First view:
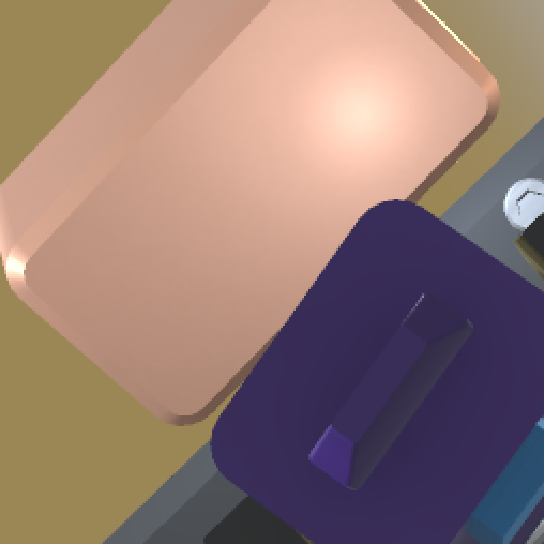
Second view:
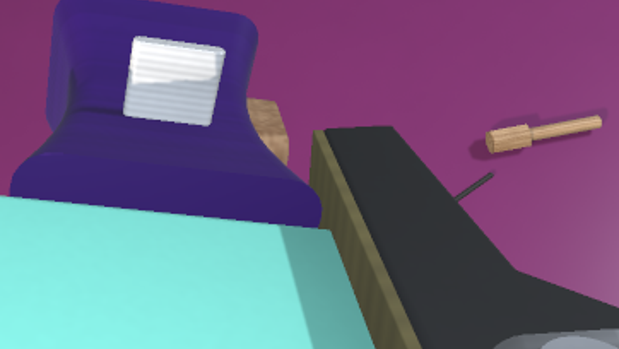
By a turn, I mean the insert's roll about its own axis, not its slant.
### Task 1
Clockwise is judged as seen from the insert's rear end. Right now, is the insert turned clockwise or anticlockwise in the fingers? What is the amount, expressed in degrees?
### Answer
Clockwise, 11°

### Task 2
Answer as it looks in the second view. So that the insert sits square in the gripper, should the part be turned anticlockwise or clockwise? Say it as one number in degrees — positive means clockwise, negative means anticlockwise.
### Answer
-11

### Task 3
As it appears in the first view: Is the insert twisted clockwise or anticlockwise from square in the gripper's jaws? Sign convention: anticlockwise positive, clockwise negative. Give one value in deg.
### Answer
11
